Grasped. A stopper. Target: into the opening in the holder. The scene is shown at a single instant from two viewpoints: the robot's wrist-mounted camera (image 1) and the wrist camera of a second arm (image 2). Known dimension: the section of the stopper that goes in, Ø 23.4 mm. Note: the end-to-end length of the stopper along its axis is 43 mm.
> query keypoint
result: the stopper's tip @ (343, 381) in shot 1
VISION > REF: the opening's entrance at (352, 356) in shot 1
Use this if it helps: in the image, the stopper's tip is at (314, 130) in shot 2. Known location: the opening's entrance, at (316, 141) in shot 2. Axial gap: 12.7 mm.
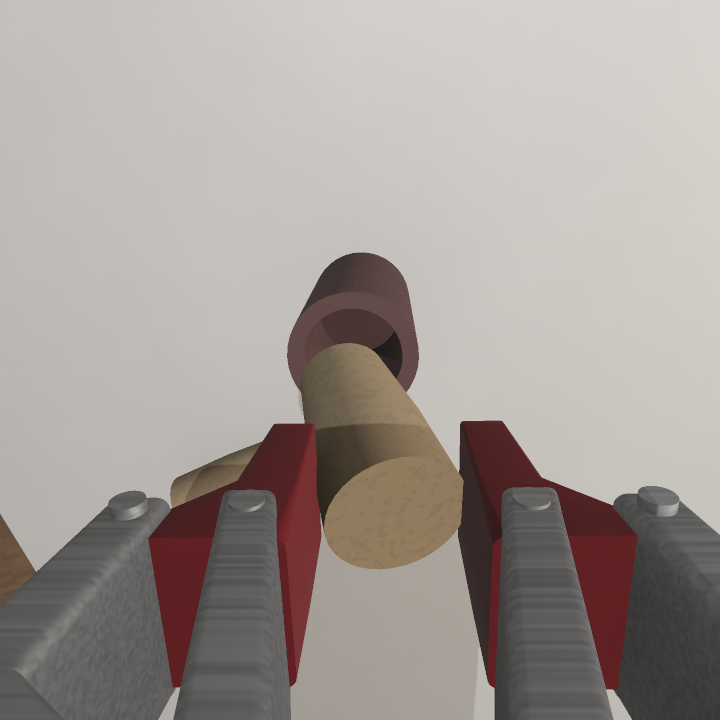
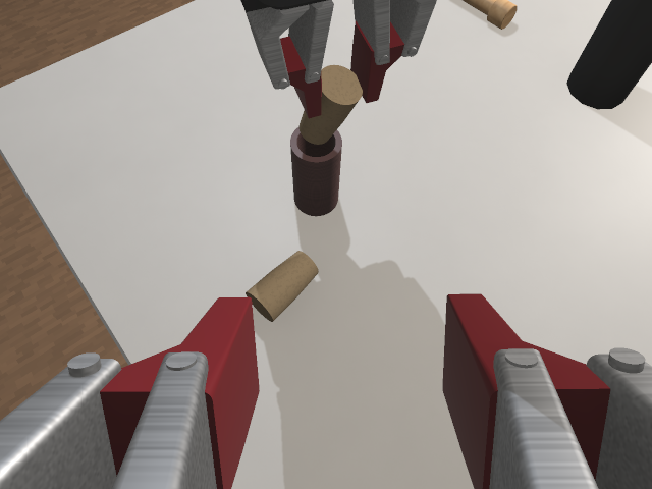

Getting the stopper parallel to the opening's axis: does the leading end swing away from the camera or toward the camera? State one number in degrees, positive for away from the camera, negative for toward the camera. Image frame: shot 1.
9
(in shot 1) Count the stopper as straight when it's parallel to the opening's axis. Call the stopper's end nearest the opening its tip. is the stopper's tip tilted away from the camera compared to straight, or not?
no
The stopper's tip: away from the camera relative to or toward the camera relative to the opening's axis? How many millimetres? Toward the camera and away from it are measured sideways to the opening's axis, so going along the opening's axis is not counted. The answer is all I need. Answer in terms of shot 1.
1.9 mm away
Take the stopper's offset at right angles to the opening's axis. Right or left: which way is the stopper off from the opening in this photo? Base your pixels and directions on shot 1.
It's off to the left.
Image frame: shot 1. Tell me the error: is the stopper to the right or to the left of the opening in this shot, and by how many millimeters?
To the left, 1.1 millimeters
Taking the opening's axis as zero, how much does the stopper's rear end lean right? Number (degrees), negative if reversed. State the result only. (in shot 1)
17
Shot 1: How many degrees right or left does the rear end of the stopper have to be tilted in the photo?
17° left.
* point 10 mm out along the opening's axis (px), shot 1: (350, 370)
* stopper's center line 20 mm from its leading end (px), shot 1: (365, 434)
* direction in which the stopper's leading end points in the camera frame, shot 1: [-0.23, -0.49, 0.84]
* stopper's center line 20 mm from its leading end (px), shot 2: (326, 110)
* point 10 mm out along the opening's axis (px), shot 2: (316, 130)
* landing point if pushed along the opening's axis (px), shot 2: (314, 144)
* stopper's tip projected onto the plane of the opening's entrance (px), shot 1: (346, 363)
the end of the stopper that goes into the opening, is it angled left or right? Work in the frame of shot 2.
left
